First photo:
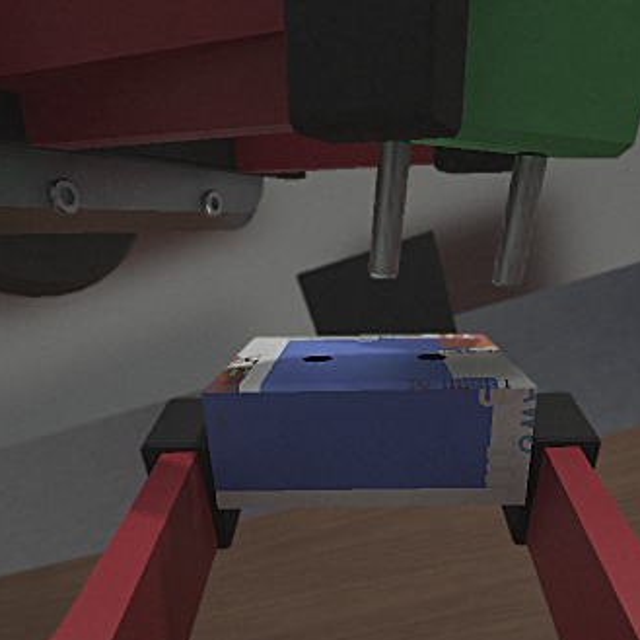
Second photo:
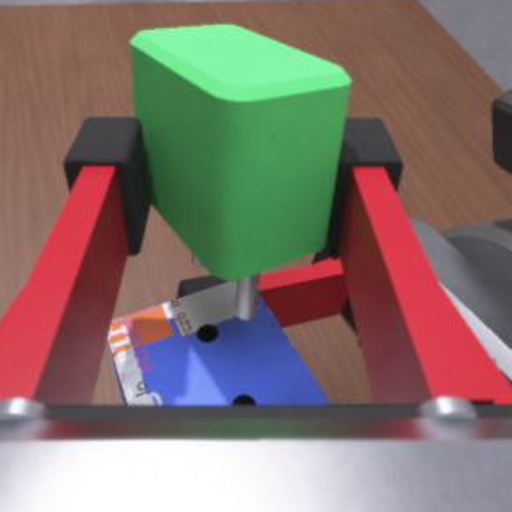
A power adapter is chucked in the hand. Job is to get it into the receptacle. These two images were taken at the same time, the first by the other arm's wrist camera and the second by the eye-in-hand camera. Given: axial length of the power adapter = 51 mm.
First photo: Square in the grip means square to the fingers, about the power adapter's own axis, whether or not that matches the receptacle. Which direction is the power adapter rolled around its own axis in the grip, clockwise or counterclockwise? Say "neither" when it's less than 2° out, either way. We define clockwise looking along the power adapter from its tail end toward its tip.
Counterclockwise
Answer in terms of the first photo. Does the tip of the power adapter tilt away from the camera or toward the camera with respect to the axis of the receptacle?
Away
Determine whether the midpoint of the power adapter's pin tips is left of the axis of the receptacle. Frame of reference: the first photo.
No
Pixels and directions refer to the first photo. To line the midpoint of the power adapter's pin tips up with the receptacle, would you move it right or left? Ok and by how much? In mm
Left, 11 mm
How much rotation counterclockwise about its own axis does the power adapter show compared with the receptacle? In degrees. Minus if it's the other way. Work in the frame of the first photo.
6
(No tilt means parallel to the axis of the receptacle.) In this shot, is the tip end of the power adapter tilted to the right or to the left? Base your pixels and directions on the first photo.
It's tilted to the left.
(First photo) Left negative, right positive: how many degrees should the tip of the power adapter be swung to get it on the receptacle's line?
6°
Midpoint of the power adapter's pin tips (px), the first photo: (445, 280)
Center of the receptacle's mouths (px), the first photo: (374, 357)
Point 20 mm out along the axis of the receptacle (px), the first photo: (373, 226)
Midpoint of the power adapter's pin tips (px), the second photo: (222, 286)
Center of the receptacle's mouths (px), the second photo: (224, 367)
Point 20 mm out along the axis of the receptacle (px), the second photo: (224, 304)
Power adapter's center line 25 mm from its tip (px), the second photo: (226, 185)
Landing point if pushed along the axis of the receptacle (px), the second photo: (222, 323)
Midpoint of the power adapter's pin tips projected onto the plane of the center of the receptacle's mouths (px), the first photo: (442, 362)
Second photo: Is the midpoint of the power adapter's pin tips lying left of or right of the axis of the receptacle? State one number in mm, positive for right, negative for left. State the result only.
0
